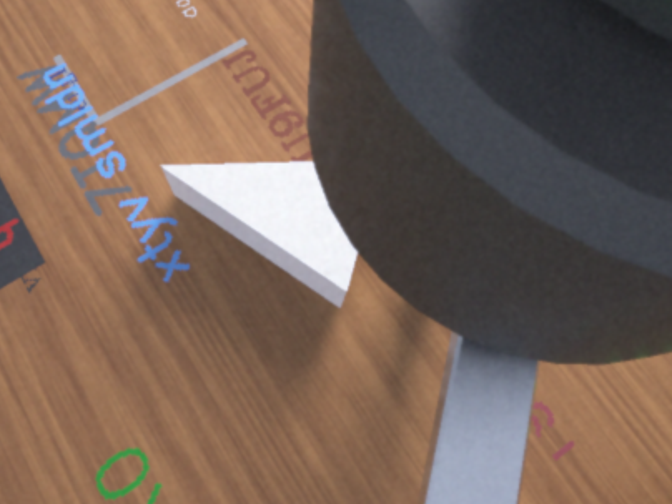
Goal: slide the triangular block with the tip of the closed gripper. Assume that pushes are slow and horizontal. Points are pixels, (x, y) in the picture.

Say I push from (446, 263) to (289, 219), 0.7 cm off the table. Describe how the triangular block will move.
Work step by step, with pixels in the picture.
In the picture, it goes mostly left.
The center of mass is at (295, 217). Projected to the push's height, it's at (294, 221).
The push's line passes through the center of mass.
Pushing left, through the center of mass, slides it with almost no turn.
Answer: It slides along with almost no turn.
